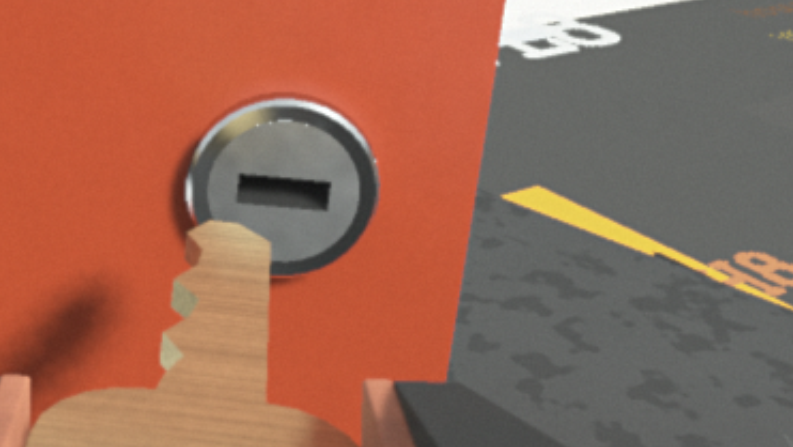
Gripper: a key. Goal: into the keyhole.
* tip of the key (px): (222, 235)
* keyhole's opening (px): (283, 192)
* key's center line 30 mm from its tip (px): (203, 420)
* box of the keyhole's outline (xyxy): [235, 173, 331, 211]
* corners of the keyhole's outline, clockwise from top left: (238, 173), (331, 181), (327, 211), (235, 202)
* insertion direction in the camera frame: [0.01, -0.29, 0.96]
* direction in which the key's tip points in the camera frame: [0.05, -0.27, 0.96]
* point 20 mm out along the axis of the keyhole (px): (293, 293)
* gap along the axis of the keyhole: 10.9 mm
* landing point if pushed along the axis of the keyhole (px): (222, 184)
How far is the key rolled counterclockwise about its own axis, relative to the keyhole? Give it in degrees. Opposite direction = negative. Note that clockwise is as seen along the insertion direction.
0
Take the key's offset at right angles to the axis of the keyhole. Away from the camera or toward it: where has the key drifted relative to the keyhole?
Toward it
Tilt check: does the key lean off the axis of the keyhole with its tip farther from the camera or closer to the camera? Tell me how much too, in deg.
farther, 1°
